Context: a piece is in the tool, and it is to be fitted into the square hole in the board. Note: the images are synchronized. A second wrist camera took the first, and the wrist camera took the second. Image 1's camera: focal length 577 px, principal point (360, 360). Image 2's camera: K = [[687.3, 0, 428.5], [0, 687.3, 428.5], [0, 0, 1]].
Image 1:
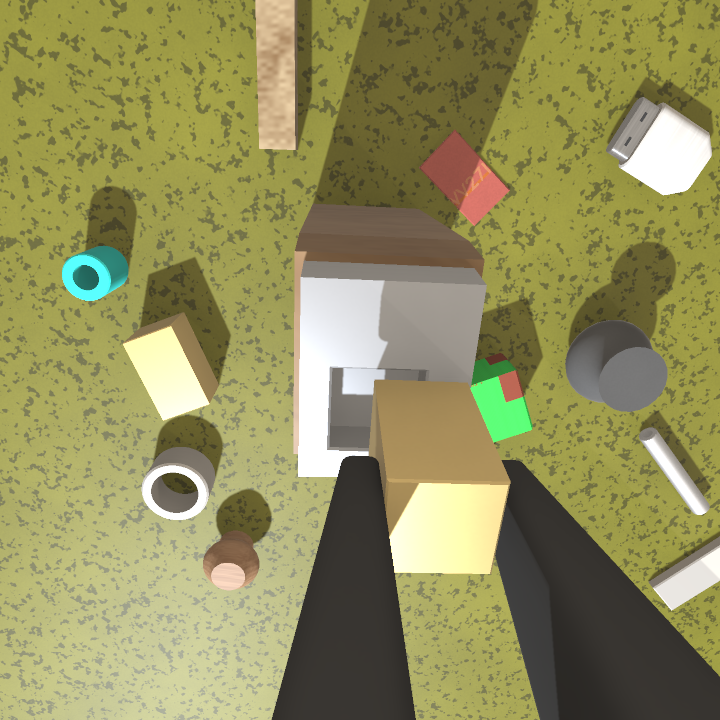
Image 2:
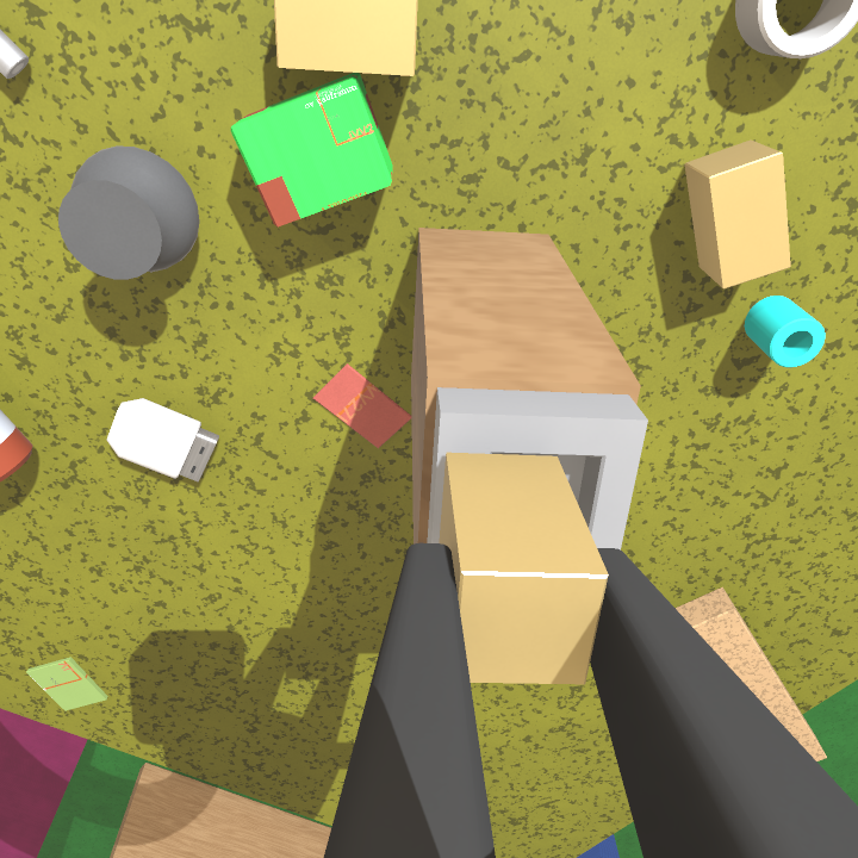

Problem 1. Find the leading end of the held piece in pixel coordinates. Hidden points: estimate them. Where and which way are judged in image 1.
(416, 420)
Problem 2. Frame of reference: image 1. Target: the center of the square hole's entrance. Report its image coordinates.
(376, 411)
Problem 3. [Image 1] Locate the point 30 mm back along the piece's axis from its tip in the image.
(436, 505)
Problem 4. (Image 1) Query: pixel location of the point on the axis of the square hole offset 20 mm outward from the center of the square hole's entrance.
(382, 462)
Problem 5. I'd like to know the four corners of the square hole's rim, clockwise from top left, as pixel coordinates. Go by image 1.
(332, 368), (426, 372), (417, 450), (329, 448)
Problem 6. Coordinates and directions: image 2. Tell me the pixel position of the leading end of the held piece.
(496, 501)
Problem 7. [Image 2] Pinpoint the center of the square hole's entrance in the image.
(541, 504)
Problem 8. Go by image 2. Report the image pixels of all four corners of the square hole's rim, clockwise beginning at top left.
(492, 454), (602, 458), (585, 549), (482, 547)
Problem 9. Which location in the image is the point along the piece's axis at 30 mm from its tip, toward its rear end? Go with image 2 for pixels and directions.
(519, 603)
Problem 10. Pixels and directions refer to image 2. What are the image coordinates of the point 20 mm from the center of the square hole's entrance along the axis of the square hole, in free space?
(562, 566)
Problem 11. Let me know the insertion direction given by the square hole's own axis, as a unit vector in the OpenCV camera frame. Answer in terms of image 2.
[-0.03, -0.43, 0.90]
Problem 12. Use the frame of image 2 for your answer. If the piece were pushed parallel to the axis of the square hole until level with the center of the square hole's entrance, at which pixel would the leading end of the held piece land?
(495, 497)
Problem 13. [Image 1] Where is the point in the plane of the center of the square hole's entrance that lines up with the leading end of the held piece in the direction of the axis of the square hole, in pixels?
(415, 417)
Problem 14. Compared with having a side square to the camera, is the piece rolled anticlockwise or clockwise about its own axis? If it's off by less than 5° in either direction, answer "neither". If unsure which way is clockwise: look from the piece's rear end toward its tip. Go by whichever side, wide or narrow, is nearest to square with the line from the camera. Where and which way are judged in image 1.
clockwise
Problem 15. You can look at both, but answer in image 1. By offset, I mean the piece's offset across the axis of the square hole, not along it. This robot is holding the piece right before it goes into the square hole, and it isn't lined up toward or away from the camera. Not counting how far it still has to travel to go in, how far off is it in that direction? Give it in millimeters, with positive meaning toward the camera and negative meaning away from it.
-3.3 mm
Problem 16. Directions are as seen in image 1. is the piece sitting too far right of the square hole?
yes
